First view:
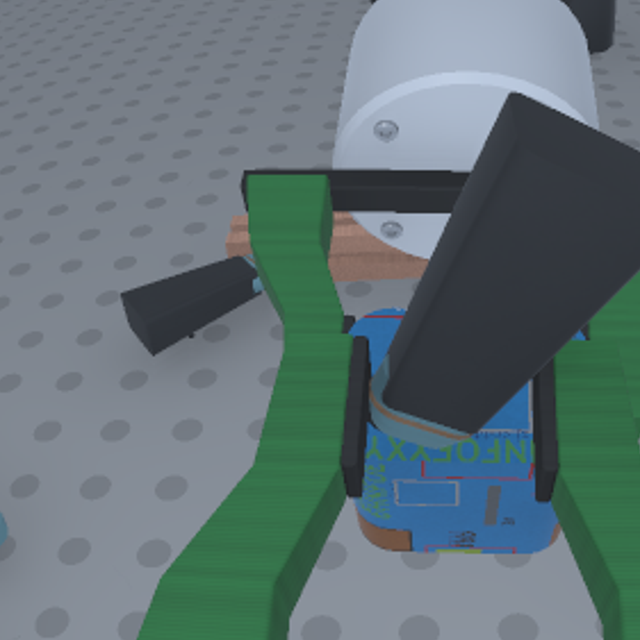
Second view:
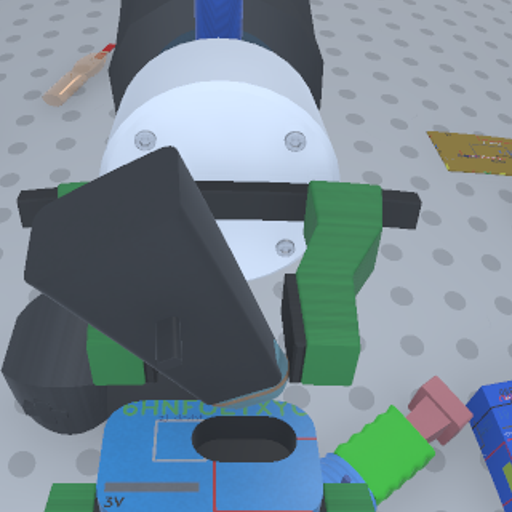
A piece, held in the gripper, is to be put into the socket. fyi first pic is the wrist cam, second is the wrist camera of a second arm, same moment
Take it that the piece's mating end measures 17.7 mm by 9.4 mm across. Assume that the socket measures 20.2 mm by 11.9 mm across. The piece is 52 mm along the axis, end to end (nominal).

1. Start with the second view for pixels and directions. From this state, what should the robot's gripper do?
Swing the piece's back end 24.8 deg to the right and 18.1 deg away from the viewer, pivoting on its tip. Move the piece 0.13 cm to the left and 0.75 cm toward the viewer. Then guide it straight in.

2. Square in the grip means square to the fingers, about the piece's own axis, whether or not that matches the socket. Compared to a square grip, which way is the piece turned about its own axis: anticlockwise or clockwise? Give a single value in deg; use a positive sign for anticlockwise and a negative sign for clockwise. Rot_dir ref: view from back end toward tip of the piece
3.7
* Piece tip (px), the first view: [410, 425]
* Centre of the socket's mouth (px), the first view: [425, 403]
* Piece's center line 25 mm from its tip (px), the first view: [490, 310]
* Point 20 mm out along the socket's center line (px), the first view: [423, 332]
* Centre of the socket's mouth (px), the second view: [244, 438]
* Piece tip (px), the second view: [254, 389]
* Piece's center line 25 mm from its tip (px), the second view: [193, 318]
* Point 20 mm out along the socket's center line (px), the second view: [249, 358]
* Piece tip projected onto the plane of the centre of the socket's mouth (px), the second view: [252, 410]
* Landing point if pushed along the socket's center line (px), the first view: [411, 443]
